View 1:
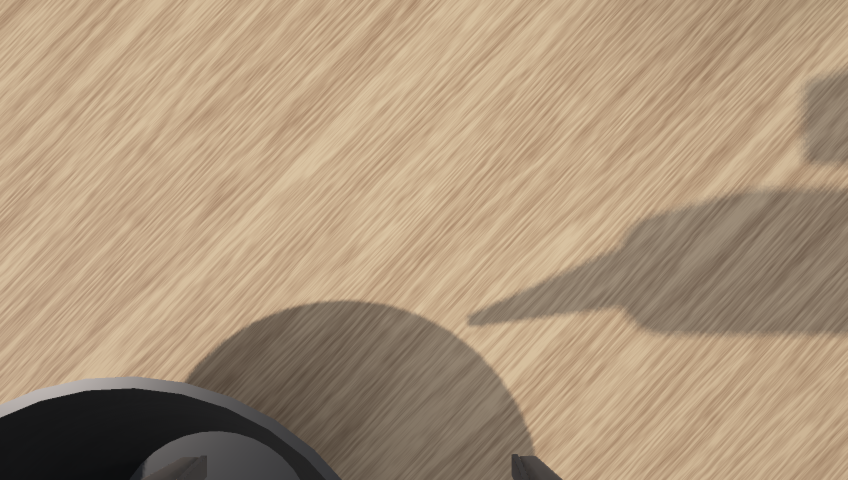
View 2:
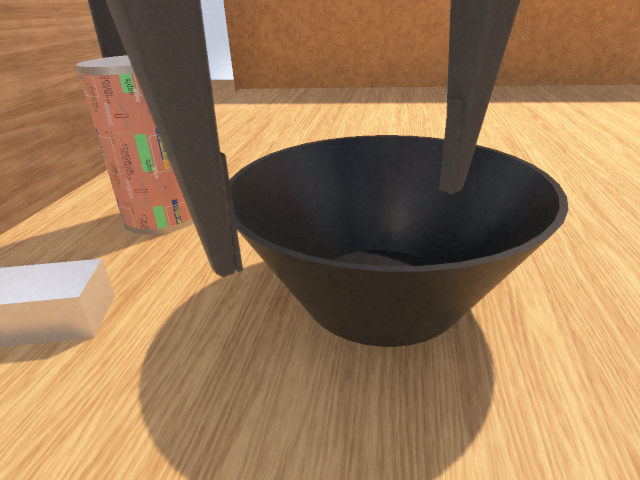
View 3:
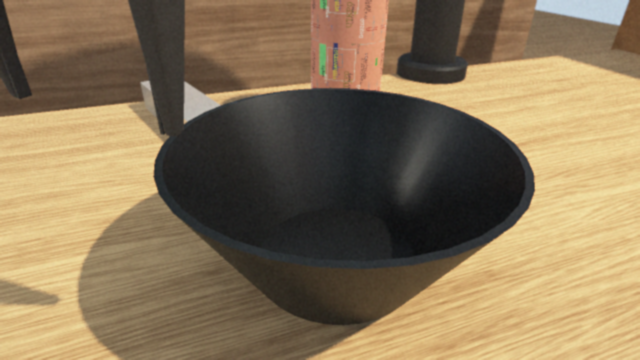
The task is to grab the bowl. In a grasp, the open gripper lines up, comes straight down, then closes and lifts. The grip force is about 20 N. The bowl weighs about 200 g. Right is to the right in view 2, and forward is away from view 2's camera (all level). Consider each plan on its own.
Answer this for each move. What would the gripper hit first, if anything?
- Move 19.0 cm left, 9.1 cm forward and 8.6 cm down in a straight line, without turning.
The bowl
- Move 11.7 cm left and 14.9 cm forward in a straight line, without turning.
Nothing
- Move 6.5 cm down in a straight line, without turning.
The bowl
